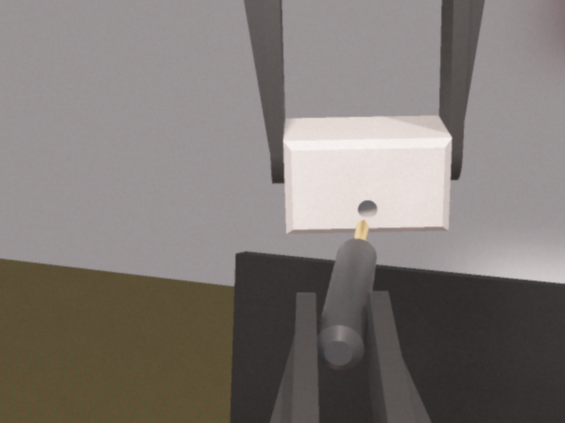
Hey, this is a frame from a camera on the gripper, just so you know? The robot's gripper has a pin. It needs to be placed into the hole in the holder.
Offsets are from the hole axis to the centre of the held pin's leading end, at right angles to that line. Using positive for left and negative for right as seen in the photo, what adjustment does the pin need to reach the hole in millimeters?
-1.4 mm

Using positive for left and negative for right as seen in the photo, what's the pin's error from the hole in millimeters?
+1.4 mm

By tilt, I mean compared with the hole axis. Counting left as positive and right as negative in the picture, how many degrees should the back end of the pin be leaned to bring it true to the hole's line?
-7°

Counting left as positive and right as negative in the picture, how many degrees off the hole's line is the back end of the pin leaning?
7°

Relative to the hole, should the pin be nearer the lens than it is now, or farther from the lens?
Nearer

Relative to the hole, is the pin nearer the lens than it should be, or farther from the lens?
Farther

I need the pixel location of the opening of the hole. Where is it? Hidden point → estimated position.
[367, 209]

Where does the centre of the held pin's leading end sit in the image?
[363, 220]

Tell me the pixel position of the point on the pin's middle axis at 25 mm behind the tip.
[356, 258]

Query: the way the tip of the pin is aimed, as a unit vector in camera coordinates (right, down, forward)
[0.12, -0.35, 0.93]

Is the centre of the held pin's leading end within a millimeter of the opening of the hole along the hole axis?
Yes

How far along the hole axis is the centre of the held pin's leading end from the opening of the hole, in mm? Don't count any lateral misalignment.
0.6 mm

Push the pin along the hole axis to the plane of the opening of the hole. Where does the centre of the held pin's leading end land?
[363, 219]
